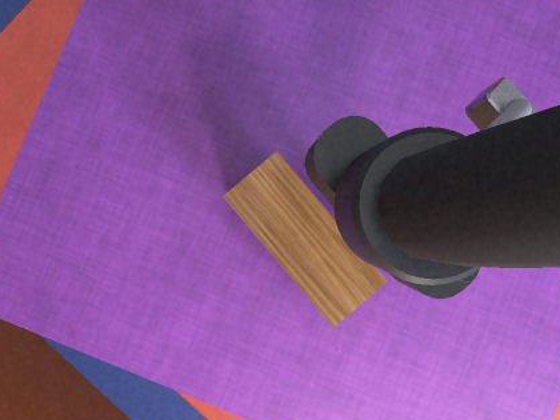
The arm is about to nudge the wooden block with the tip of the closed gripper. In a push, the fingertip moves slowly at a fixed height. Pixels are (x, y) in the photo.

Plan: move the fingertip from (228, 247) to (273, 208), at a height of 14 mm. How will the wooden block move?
It slides, and turns clockwise by about 20° (seen from above).
